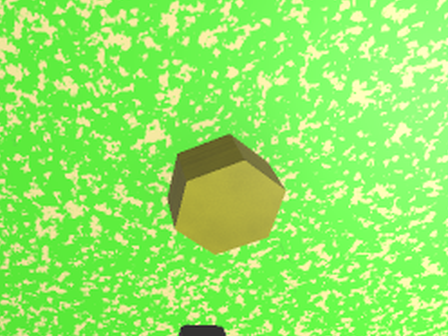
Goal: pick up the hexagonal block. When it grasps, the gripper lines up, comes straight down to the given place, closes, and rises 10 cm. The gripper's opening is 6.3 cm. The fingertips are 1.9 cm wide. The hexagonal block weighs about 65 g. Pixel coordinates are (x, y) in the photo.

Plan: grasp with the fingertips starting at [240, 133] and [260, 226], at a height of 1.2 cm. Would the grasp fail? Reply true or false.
false
